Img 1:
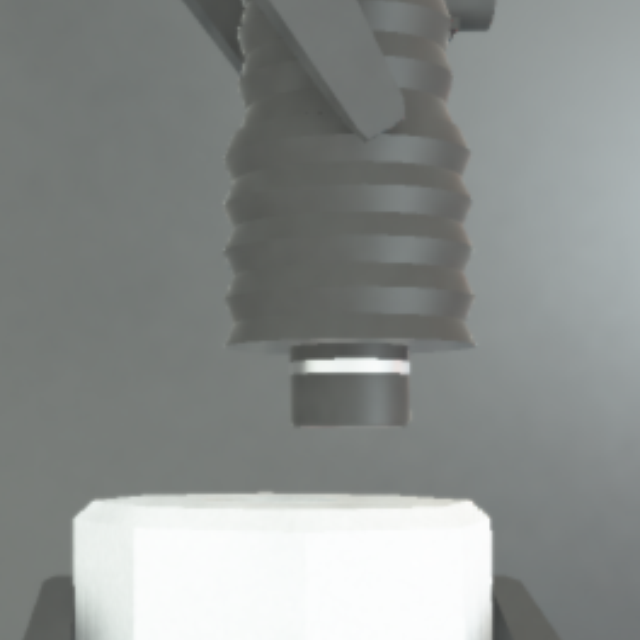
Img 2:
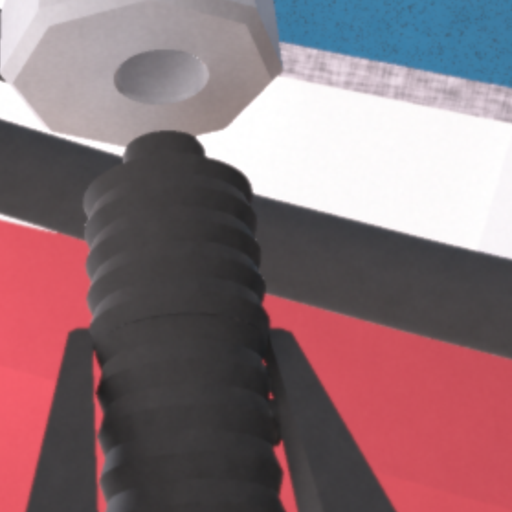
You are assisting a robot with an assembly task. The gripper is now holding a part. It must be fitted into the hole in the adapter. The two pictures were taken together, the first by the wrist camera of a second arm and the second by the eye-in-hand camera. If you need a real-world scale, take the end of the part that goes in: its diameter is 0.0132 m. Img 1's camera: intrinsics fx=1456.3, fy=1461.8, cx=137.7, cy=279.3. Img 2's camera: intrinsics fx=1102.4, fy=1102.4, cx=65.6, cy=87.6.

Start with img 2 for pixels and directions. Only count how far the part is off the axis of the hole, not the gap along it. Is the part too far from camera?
Yes
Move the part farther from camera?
No
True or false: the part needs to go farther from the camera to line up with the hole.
False
